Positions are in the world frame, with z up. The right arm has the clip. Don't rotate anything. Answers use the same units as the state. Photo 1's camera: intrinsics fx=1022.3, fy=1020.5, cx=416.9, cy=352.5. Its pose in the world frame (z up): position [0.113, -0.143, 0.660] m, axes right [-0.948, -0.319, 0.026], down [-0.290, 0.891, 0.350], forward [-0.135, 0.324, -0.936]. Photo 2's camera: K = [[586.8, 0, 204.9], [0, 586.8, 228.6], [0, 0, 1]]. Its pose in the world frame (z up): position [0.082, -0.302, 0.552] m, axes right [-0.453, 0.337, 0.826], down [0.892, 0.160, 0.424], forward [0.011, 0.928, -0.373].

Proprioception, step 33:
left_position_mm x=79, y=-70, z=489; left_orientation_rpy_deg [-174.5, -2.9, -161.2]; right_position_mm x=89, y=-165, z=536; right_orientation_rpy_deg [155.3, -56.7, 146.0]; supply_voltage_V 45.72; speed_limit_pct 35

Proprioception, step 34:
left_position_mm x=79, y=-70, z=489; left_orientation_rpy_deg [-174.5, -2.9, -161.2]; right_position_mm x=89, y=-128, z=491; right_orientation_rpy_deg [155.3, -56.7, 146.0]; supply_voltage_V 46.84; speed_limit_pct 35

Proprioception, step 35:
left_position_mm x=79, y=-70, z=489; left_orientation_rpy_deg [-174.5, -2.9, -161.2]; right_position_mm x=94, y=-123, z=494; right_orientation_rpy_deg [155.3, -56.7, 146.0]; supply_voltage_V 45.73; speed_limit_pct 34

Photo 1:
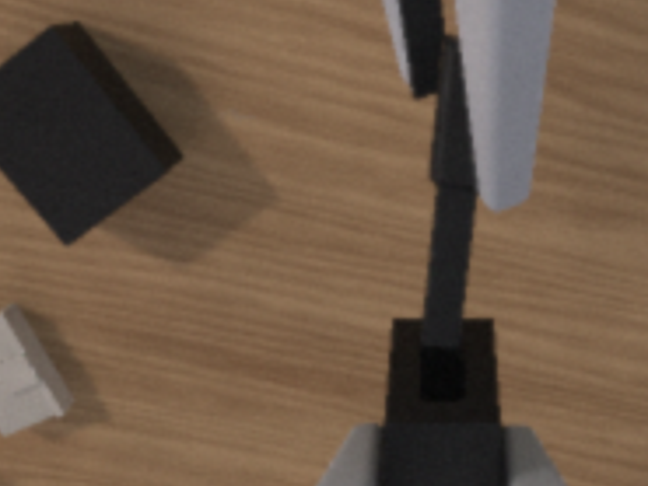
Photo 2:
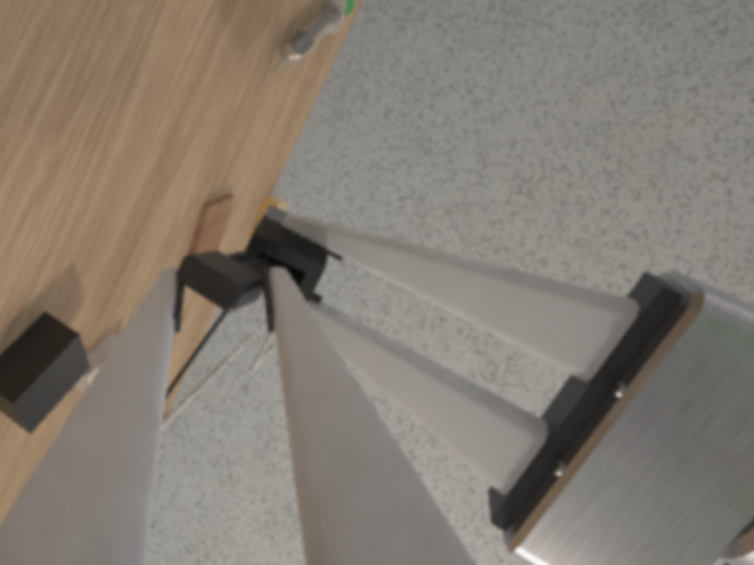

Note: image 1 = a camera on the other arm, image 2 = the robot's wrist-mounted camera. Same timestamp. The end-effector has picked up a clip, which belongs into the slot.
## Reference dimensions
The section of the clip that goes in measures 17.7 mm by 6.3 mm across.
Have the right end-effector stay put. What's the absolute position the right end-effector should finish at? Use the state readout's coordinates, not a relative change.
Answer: x=94, y=-123, z=494
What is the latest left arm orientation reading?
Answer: [-174.5, -2.9, -161.2]
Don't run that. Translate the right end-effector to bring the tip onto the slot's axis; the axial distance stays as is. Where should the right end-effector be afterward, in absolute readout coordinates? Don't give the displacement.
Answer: x=93, y=-122, z=500
